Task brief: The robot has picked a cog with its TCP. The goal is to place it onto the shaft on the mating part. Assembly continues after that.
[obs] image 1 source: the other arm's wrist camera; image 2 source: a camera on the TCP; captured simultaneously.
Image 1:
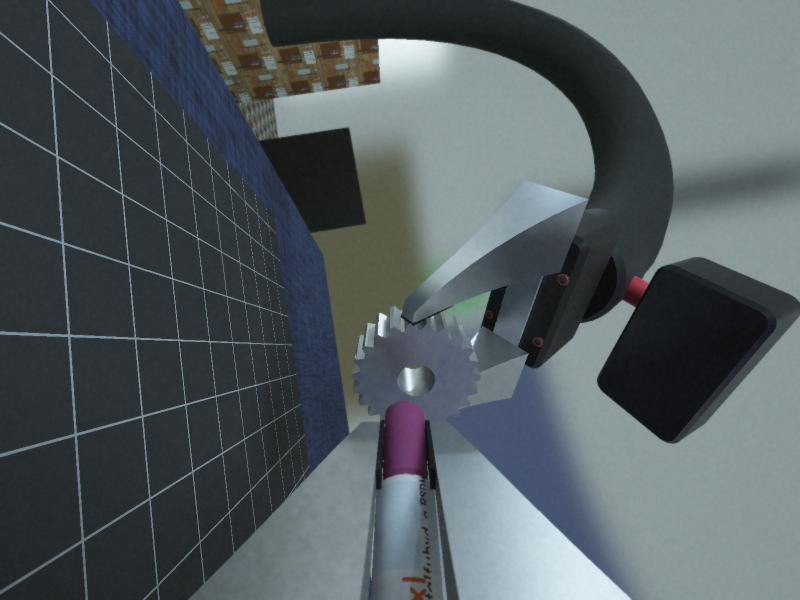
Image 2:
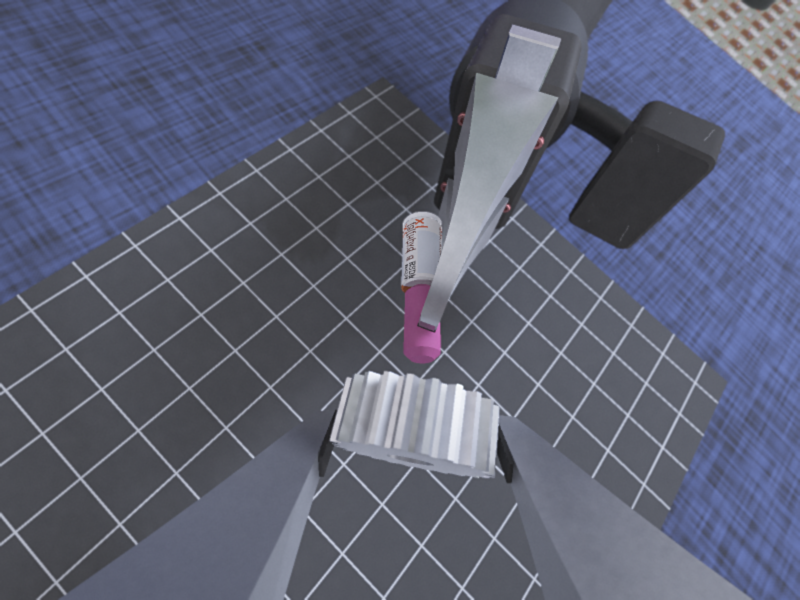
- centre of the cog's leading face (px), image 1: [416, 380]
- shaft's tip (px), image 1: [404, 409]
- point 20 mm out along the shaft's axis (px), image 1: [403, 362]
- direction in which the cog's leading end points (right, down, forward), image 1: [0.02, 0.40, -0.92]
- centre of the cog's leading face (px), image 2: [420, 398]
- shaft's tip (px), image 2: [421, 359]
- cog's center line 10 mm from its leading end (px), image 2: [413, 437]
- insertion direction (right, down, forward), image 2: [0.03, -0.88, 0.48]
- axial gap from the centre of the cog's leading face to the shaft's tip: 12.4 mm
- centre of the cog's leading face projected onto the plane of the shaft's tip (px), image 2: [420, 354]
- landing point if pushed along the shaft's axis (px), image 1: [417, 411]
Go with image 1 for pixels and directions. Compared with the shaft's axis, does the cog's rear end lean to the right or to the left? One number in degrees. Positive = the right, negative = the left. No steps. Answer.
-2
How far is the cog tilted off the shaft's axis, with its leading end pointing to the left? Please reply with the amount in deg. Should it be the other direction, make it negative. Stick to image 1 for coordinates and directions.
-2
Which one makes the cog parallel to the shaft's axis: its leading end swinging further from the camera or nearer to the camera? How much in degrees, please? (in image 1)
further, 9°
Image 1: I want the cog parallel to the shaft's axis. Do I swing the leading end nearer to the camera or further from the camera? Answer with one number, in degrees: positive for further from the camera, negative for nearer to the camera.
+9
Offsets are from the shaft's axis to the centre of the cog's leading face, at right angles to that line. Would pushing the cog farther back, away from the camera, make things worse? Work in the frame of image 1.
Yes
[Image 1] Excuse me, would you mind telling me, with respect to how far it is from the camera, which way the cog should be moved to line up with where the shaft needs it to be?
Nearer the camera
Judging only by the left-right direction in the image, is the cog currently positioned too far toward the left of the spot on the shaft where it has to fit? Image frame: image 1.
No
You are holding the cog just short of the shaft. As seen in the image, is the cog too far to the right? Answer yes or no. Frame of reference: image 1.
Yes
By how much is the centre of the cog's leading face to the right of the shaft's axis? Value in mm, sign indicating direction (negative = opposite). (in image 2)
-0.4
